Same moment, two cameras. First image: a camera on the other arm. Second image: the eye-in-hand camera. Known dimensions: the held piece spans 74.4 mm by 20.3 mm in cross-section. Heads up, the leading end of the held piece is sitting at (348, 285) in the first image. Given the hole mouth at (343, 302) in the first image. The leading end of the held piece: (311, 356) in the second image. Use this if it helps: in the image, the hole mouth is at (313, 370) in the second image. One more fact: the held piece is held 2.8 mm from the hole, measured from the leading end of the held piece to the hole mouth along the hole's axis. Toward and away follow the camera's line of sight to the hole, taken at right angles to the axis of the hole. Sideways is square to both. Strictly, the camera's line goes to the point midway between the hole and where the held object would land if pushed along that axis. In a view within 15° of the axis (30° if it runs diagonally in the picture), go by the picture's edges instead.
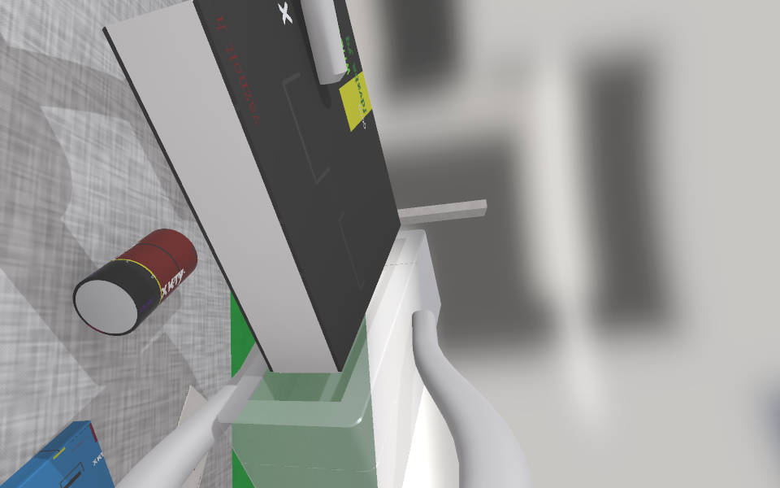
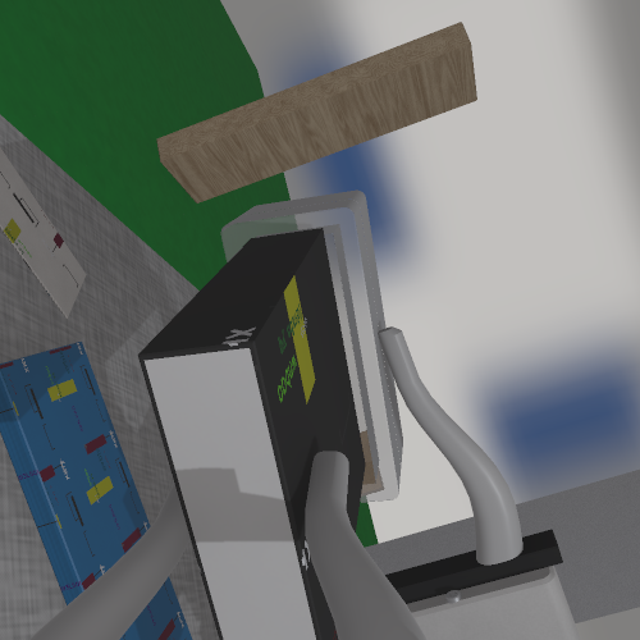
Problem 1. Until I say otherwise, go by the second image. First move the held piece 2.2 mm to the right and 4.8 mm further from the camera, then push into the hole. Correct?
Yes. It's already straight, so go ahead.
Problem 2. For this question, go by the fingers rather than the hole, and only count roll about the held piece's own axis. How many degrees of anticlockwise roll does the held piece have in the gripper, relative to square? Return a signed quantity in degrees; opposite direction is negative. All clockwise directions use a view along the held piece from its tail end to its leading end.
0
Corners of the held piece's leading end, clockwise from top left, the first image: (352, 230), (401, 225), (342, 372), (270, 372)
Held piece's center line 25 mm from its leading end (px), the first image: (325, 217)
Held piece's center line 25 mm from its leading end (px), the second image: (297, 394)
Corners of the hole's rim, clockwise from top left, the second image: (245, 245), (333, 233), (376, 483), (296, 489)
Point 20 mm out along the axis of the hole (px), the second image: (301, 397)
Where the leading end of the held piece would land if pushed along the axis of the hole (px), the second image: (313, 353)
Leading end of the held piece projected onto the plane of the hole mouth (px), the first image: (350, 292)
